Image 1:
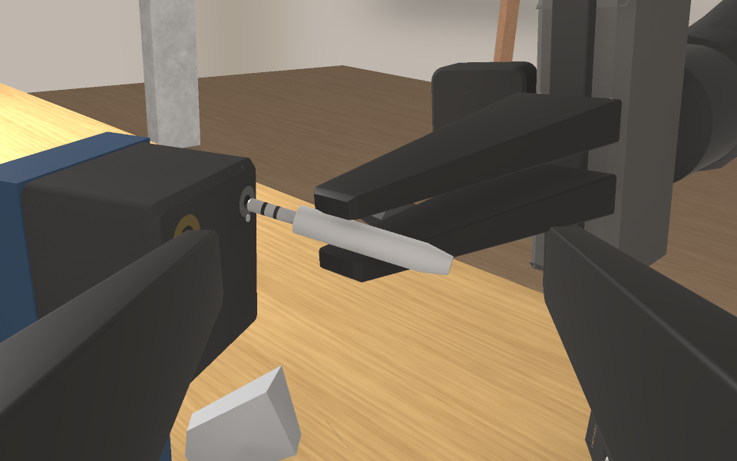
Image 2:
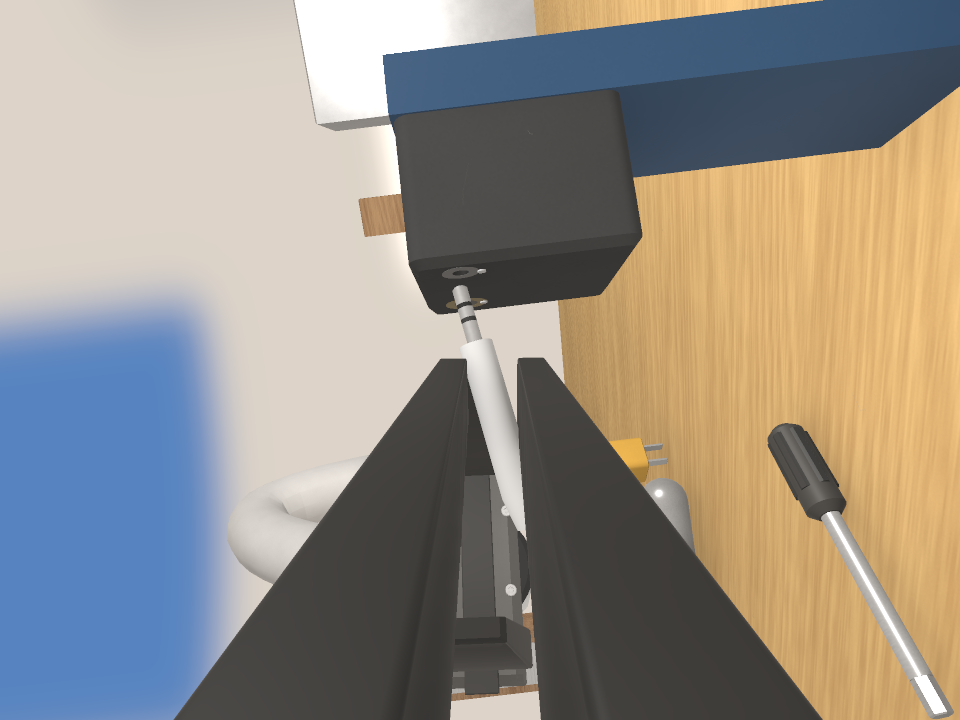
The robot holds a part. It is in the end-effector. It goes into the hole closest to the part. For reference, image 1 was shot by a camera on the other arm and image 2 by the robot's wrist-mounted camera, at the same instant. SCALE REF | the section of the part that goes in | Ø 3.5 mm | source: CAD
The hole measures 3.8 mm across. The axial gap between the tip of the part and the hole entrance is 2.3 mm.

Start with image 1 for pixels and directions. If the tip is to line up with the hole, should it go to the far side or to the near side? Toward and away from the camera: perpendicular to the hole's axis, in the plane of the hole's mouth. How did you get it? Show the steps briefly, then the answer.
Image 1: tip at (248, 203), hole at (247, 201)
Image 2: tip at (459, 287), hole at (460, 272)
Let g be the gap along the axis, d the offset away from image 1's camera, and s the offset downward in image 1
s ≈ 0.5 mm
In image 1 it looks 0.5 mm out along the axis: 0.89 g + 0.45 d = 0.5
In image 2 it looks 3.2 mm out along the axis: 0.96 g - 0.27 d + 0.1 s = 3.2
Solving: g = 2.3 mm, d = -3.5 mm
Answer: far side

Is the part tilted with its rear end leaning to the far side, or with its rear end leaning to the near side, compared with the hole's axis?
far side

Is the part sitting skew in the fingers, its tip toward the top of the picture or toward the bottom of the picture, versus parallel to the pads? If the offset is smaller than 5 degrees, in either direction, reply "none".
up

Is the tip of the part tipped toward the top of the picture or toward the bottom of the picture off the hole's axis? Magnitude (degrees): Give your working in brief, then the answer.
Tip at (248, 203)
50 mm back along its center line: (430, 259)
If it were straight, that would be at (433, 234)
The difference has a component of 25.7 px toward the bottom of the picture
At about 4.05 px/mm, that's 25.7 / 4.05 = 6.3 mm
Its rear end leans asin(6.3 / 50) = 7° that way, so its tip points toward the top of the picture
Answer: up, 7 degrees
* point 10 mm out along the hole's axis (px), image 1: (280, 207)
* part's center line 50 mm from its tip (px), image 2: (522, 503)
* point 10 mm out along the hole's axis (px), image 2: (465, 316)
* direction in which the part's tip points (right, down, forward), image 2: [-0.27, -0.94, 0.20]
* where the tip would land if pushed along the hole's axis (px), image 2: (458, 277)
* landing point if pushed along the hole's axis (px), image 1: (240, 202)

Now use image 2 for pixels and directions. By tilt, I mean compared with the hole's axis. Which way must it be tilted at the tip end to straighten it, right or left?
right
